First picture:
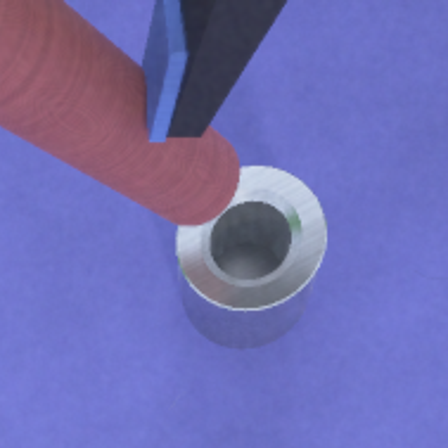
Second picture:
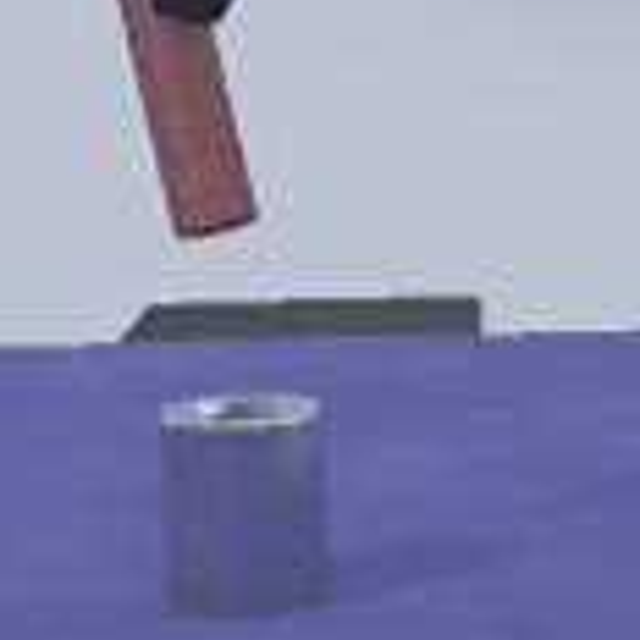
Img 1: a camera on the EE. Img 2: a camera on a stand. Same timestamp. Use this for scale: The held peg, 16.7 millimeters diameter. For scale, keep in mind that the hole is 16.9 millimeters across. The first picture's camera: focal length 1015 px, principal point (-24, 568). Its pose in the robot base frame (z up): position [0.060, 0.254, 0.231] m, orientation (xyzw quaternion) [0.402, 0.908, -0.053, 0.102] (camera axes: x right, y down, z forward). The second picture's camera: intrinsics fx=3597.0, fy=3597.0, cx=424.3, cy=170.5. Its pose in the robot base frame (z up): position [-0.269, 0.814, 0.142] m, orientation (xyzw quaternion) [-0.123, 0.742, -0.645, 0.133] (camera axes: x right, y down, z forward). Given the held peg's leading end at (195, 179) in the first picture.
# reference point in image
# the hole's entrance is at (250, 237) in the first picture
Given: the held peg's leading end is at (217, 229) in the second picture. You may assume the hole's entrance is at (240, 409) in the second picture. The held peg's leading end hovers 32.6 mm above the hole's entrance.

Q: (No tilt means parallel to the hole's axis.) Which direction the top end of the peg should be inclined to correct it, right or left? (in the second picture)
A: It should be inclined to the right.
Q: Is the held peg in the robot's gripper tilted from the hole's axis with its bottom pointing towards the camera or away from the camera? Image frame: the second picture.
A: Towards
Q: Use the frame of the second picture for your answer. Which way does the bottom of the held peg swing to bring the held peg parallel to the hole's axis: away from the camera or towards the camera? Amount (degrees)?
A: Away, 16.5°
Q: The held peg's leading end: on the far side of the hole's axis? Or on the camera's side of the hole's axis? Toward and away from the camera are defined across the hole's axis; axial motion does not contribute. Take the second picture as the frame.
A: Far side
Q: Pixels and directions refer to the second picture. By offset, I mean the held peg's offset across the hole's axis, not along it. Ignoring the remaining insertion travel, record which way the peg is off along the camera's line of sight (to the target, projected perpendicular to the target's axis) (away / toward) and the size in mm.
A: Away, 10 mm
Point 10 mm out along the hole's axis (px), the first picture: (252, 220)
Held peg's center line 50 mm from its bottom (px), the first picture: (71, 93)
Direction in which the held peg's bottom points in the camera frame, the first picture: [0.53, -0.08, 0.84]
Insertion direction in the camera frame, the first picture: [0.23, 0.01, 0.97]
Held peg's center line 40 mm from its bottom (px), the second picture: (168, 26)
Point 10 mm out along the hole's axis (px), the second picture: (238, 356)
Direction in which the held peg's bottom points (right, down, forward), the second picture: [0.24, 0.96, -0.14]
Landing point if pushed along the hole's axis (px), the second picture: (225, 399)
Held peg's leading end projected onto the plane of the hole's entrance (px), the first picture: (197, 238)
